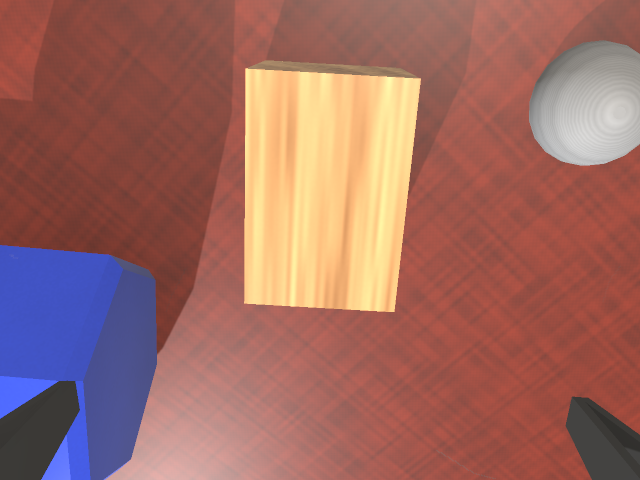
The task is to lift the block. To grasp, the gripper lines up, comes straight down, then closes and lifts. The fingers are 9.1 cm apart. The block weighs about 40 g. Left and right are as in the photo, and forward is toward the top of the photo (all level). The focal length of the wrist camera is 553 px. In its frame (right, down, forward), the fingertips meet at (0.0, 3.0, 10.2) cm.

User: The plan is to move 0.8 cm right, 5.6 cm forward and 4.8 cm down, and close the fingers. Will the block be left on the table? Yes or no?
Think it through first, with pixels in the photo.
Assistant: Open fingertips: (164, 67) and (559, 76)
Their height above the table: 1.8 cm
Way in: clear.
The fingers overlap it by 1.7 cm from their tips.
Width at the pads: 3.5 cm
Once gripped, the pads press on it head-on.
Weight: about 40 g
Center of mass: (326, 179), 2.6 cm horizontally from the middle of where it's gripped
The pads can hold that.
Answer: No

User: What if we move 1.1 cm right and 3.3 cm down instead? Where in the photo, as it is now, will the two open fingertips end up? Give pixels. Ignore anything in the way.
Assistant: (183, 312) and (561, 323)

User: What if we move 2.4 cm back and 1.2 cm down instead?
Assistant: (116, 450) and (528, 464)

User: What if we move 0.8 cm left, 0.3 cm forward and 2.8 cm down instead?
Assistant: (95, 310) and (488, 322)

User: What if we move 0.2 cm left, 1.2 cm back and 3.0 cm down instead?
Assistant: (127, 359) and (501, 371)
